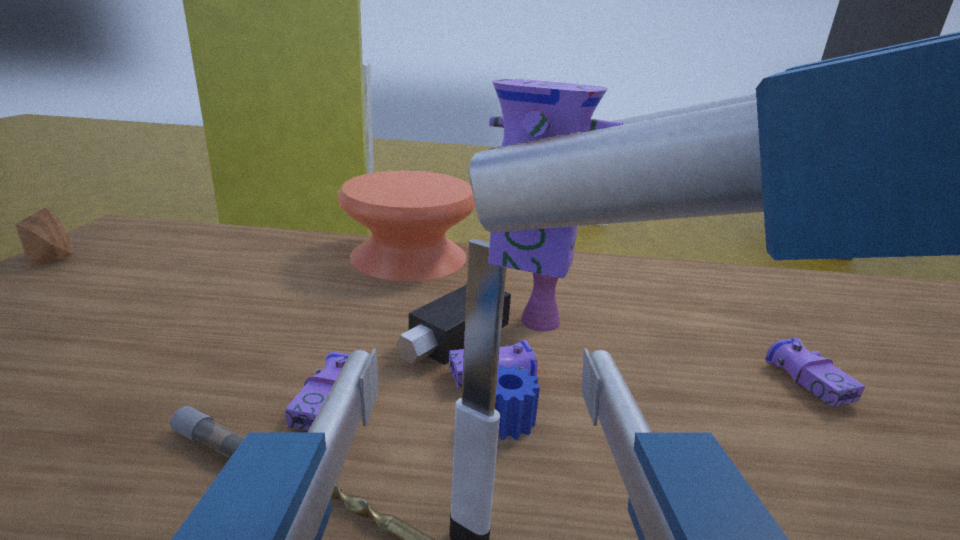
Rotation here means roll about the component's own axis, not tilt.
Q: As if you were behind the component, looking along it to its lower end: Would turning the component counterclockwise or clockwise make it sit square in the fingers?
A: clockwise

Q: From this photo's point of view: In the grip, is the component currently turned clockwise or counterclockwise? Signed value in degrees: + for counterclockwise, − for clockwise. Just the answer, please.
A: 13

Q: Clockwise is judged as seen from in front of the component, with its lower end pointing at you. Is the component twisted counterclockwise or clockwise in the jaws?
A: clockwise
